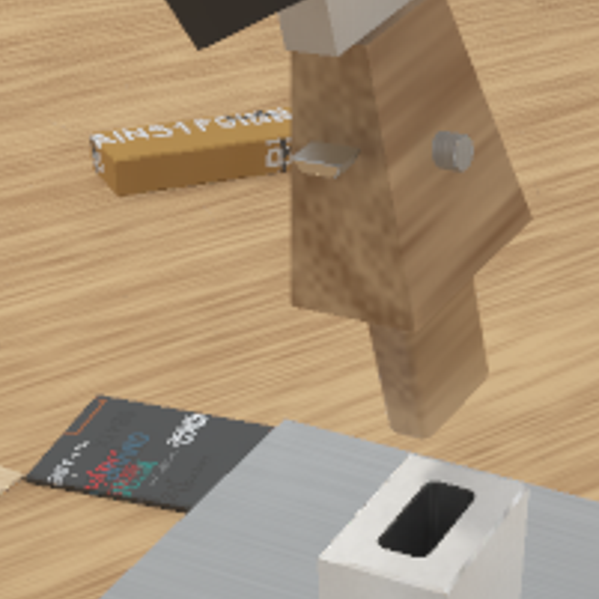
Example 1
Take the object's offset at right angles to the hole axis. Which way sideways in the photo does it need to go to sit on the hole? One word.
left
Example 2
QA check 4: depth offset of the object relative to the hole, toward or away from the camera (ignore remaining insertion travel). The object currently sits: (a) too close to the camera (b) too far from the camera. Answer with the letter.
b
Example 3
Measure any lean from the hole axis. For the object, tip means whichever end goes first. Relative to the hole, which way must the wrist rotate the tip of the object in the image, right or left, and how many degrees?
Left, 11.1 degrees
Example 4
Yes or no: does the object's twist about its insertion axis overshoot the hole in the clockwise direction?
Yes
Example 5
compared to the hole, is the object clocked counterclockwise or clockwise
clockwise
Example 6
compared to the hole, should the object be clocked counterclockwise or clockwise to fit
counterclockwise
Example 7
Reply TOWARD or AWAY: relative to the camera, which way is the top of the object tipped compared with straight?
TOWARD
